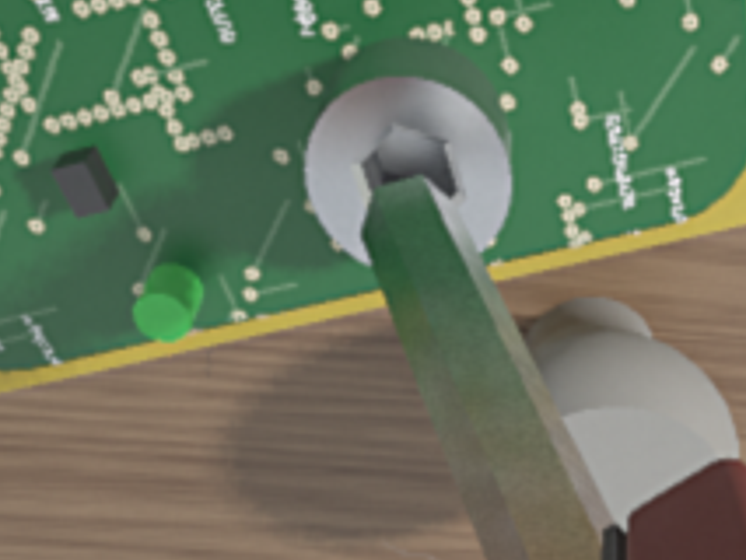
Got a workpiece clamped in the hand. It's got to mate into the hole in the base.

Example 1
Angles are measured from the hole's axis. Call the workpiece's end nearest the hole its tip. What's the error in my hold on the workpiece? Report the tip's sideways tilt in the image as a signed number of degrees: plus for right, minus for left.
-17°
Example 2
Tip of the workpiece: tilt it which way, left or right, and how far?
17° to the right
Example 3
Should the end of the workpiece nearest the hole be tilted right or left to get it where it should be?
right
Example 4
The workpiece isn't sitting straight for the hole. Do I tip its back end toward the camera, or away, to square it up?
Toward
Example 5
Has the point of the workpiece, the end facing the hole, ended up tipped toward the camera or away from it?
Toward the camera
